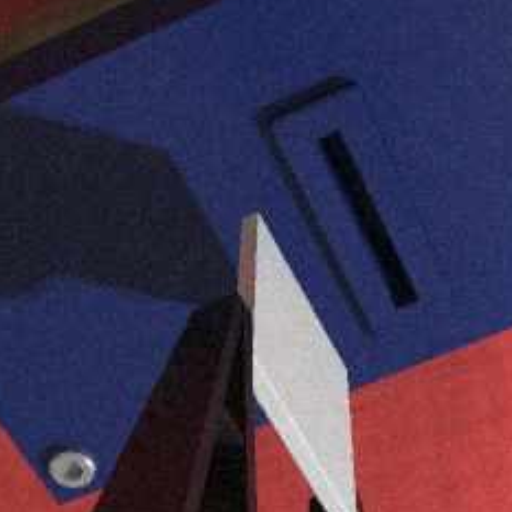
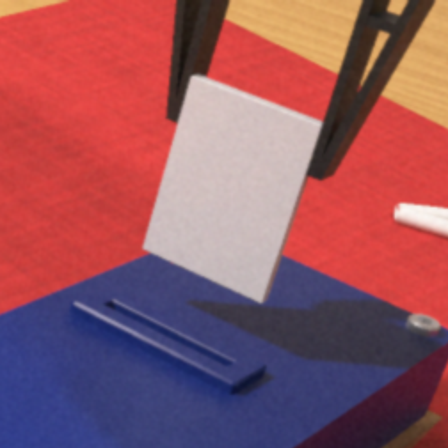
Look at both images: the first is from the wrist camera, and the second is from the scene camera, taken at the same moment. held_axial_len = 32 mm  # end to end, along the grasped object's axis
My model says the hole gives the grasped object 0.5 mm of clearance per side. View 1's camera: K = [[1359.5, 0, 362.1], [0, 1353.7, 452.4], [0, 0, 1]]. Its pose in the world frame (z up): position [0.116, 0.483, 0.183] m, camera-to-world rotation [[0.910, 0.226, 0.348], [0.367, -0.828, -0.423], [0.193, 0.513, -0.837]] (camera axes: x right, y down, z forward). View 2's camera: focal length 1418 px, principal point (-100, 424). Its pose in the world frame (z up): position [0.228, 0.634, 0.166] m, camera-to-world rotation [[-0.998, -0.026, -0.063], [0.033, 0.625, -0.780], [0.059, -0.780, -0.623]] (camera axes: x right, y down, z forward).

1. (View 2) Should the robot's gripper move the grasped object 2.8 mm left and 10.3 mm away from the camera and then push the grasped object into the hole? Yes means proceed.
No. That move goes the wrong way. Shift the grasped object 2.8 mm left and 10.3 mm toward the camera. Then push it straight in.
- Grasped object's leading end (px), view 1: (296, 296)
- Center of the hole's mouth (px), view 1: (368, 224)
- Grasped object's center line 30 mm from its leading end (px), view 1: (298, 438)
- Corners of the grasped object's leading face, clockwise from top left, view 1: (241, 218), (258, 211), (346, 369), (331, 376)
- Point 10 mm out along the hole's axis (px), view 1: (372, 262)
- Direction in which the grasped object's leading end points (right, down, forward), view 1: [-0.05, -0.58, 0.82]
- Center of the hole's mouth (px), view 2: (168, 331)
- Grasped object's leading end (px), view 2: (203, 274)
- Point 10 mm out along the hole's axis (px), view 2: (183, 279)
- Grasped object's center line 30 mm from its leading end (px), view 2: (254, 110)
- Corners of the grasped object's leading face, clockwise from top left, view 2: (142, 249), (148, 246), (266, 301), (261, 304)
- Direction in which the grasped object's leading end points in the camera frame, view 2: [-0.17, 0.84, 0.52]
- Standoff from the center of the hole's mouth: 7.6 mm
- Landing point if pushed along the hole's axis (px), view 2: (191, 312)
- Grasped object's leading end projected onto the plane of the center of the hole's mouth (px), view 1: (296, 267)
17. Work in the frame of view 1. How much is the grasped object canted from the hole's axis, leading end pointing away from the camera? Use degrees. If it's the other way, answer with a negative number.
0
